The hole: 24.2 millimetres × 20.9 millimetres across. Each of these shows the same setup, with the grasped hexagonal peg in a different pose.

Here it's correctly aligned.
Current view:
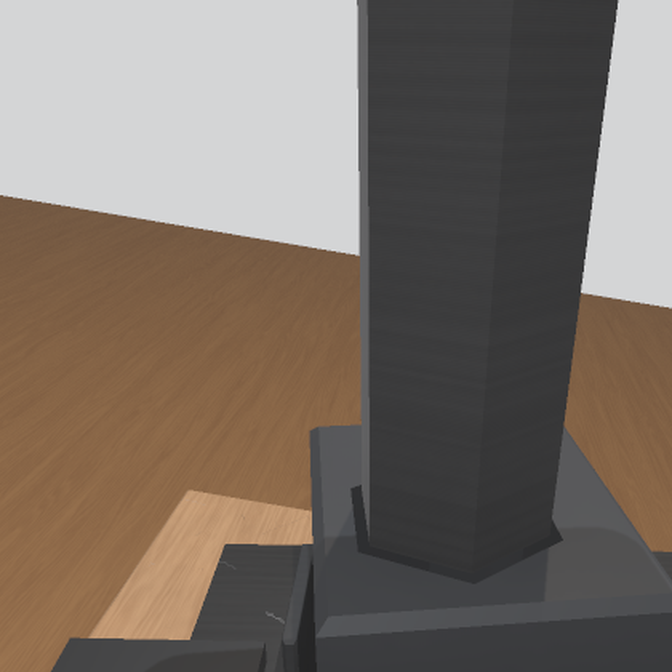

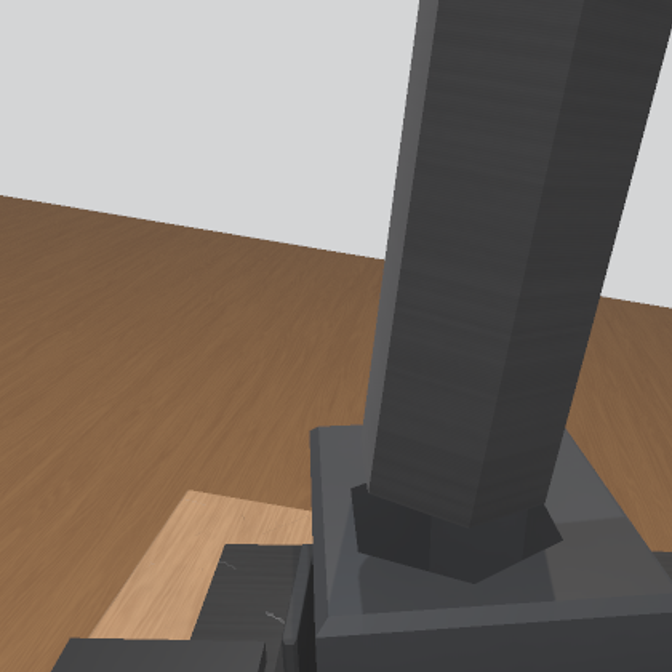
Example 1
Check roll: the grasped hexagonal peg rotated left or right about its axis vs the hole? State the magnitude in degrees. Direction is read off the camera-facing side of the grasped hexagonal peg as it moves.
0 deg

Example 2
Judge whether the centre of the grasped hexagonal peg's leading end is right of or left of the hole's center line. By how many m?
left, 0.0005 m

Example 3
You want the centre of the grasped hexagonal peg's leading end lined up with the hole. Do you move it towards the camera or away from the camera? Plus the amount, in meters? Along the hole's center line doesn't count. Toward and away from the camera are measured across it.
towards, 0.0022 m
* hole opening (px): [451, 512]
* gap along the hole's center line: 0.0038 m
